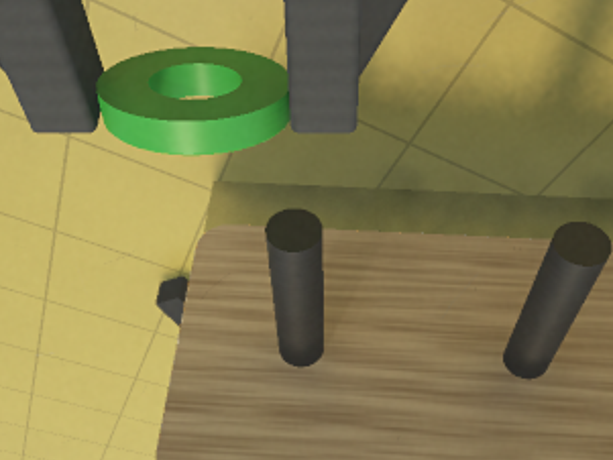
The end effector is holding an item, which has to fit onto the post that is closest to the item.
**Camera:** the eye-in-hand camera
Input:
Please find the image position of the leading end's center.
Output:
(199, 113)
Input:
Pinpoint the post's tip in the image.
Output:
(294, 229)
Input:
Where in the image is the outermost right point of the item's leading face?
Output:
(291, 110)
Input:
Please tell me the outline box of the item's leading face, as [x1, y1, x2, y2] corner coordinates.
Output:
[104, 78, 291, 156]
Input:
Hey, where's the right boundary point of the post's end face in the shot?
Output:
(322, 226)
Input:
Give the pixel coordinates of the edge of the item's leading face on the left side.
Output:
(103, 117)
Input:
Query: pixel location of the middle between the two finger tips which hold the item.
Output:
(197, 106)
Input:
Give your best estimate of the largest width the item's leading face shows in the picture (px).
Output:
188 px
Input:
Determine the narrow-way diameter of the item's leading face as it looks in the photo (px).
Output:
78 px
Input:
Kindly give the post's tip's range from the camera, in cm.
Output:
12.8 cm
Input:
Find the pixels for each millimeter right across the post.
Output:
5.5
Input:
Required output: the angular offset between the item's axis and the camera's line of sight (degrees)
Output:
68°
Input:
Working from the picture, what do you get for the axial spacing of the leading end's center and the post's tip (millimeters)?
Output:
25.4 mm
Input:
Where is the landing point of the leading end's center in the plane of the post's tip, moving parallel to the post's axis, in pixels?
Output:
(223, 234)
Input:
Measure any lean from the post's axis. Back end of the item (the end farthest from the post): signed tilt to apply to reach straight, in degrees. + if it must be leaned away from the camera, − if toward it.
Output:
-16°
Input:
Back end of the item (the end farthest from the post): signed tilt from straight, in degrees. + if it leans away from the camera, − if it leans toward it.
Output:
16°
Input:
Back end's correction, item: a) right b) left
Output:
b
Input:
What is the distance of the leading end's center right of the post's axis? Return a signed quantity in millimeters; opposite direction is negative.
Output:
-12.9
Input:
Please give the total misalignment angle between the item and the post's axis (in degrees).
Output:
16°
